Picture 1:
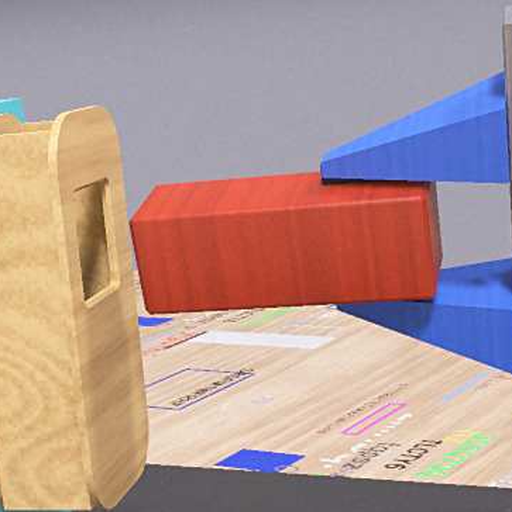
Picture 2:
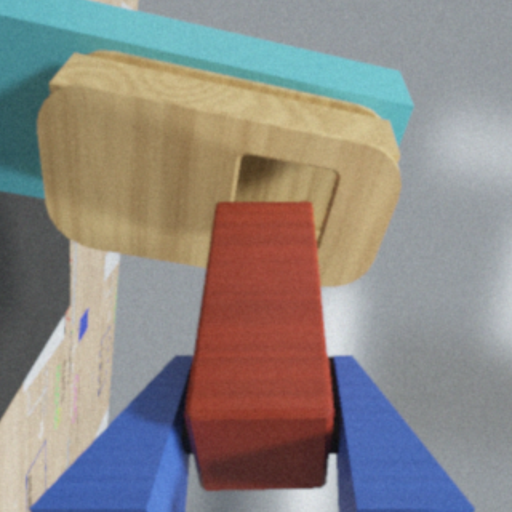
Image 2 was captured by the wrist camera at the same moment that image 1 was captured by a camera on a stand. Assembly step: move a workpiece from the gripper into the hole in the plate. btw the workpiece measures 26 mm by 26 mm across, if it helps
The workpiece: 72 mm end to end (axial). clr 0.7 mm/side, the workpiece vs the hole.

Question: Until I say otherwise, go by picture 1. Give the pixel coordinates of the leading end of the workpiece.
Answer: (149, 249)

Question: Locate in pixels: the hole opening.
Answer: (97, 241)

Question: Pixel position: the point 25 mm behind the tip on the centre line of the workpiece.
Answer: (245, 242)

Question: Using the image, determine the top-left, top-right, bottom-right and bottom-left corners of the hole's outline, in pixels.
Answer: (73, 193), (108, 180), (119, 283), (86, 305)

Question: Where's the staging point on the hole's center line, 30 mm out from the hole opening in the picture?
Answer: (213, 234)

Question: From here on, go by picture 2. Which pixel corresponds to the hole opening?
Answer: (280, 206)

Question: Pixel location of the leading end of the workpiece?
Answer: (265, 240)

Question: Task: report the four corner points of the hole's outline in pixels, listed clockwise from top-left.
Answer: (241, 154), (338, 173), (315, 252), (228, 237)

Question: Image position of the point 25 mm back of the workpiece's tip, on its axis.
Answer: (264, 297)

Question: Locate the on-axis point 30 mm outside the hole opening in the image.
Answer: (279, 270)

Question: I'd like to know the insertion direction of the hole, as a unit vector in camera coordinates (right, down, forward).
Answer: [0.00, -0.71, 0.71]

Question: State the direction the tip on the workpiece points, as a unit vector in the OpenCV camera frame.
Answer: [-0.02, -0.70, 0.71]

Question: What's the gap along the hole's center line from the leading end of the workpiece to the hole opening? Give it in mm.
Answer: 12.0 mm

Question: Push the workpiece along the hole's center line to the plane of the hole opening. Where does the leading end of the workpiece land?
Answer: (266, 217)

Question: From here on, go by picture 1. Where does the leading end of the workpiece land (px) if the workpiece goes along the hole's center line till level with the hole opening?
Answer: (104, 251)

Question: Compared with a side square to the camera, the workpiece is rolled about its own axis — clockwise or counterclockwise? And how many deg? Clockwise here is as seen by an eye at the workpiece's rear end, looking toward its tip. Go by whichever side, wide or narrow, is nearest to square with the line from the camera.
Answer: 21° counterclockwise

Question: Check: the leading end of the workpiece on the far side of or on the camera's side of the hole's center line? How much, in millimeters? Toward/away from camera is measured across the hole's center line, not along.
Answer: 4.7 mm to the far side

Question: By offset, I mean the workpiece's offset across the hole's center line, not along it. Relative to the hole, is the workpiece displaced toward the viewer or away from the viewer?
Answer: Away from the viewer

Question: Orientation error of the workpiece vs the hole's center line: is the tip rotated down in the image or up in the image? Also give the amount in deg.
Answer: 1° down

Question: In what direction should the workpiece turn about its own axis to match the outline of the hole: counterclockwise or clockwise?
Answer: Clockwise

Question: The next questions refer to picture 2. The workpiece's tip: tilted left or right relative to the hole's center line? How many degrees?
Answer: 1° left
